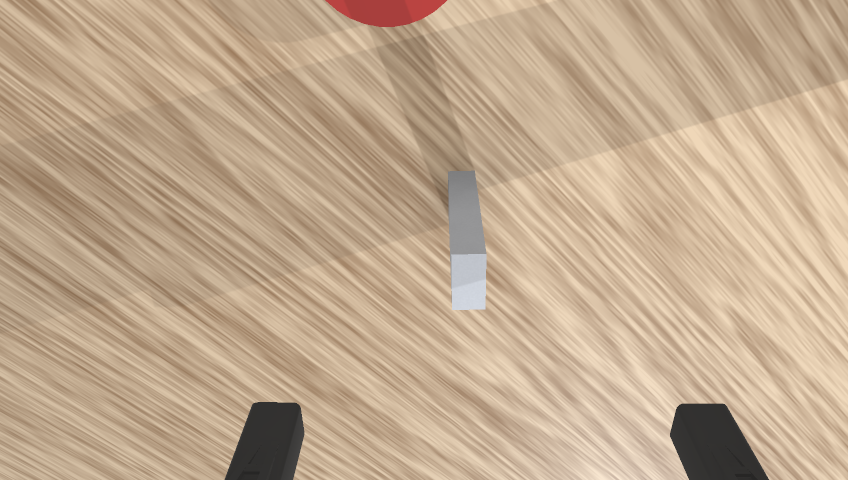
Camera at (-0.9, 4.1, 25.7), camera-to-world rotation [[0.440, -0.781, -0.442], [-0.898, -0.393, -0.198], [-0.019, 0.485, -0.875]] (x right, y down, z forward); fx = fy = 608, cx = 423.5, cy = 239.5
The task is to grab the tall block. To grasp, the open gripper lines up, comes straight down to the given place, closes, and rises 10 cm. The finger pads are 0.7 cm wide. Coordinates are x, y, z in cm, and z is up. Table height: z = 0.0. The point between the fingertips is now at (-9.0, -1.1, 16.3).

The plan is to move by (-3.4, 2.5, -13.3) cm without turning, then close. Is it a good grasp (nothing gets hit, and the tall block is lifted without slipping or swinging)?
No.

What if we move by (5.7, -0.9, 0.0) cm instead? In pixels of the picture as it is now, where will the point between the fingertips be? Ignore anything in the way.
(688, 224)

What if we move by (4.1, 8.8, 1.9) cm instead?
(47, 85)
